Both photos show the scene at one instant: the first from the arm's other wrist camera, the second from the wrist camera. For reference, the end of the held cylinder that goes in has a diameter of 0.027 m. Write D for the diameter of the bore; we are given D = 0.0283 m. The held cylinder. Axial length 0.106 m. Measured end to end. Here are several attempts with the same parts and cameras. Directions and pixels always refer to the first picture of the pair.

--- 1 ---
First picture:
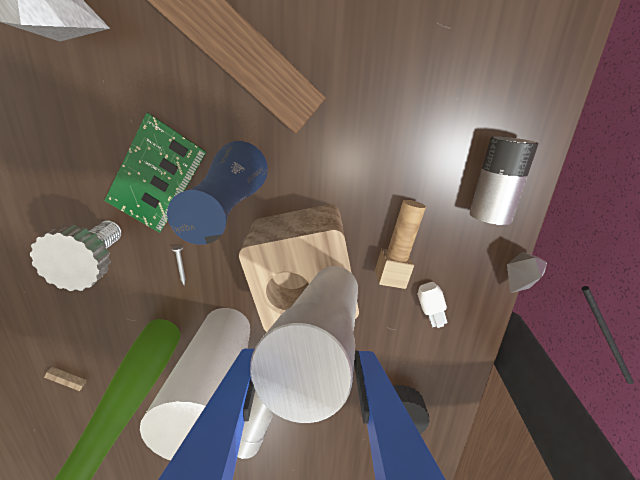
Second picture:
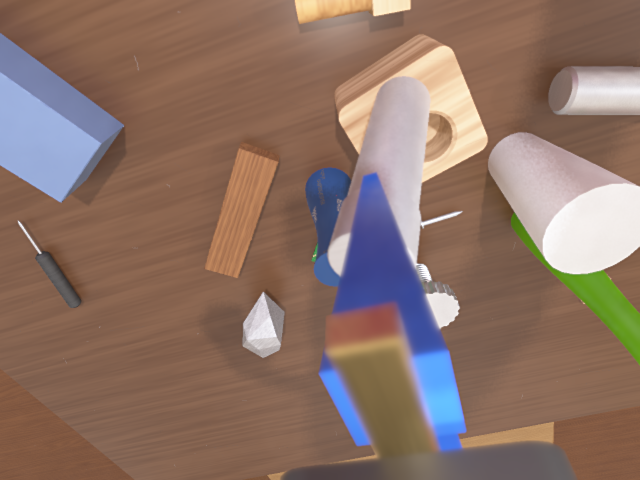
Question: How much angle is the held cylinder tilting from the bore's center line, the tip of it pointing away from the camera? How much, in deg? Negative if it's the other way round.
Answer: 19
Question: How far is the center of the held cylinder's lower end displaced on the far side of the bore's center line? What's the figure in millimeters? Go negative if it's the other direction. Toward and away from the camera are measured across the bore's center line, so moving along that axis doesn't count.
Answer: -10
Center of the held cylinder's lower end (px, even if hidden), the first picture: (335, 288)

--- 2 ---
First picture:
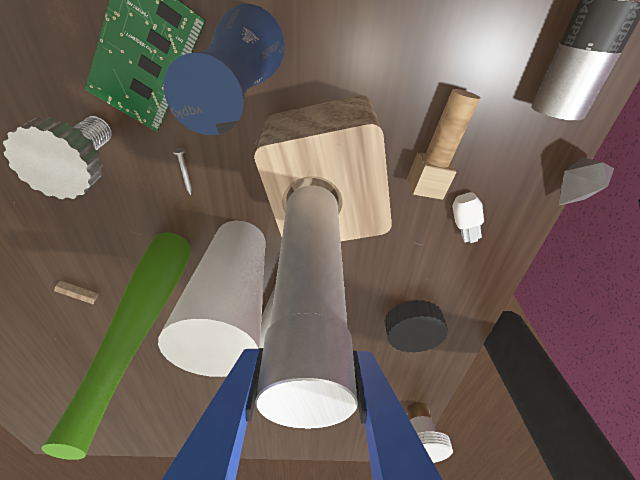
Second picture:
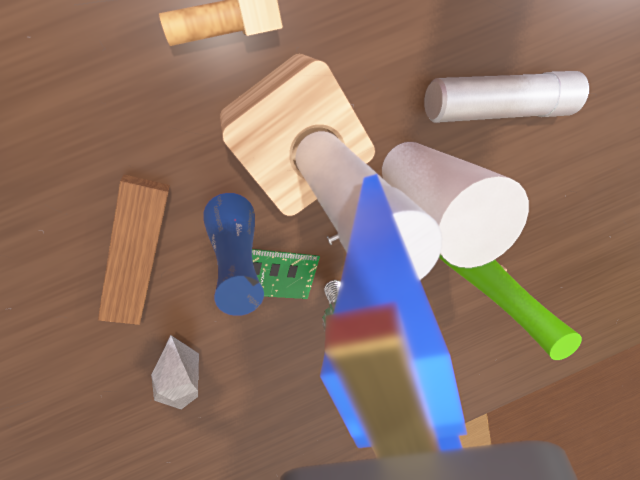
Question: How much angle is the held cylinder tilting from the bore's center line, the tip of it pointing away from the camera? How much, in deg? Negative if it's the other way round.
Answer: 0
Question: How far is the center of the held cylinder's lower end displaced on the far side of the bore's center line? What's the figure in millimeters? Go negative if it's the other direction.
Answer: 0
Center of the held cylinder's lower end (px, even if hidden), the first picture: (312, 206)

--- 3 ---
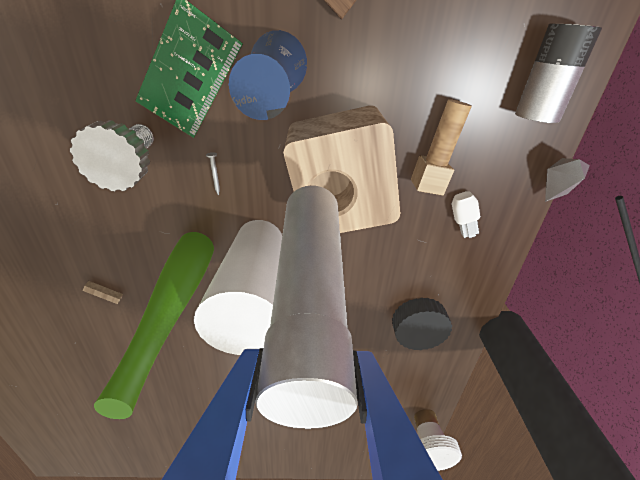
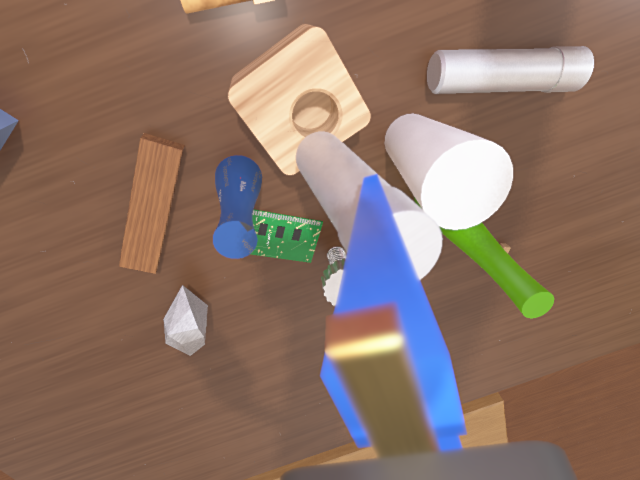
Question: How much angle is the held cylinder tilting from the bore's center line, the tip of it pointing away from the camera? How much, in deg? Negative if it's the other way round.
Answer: -5
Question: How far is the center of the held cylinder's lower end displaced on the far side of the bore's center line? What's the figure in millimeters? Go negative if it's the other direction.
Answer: -8
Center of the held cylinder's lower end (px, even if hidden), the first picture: (312, 206)
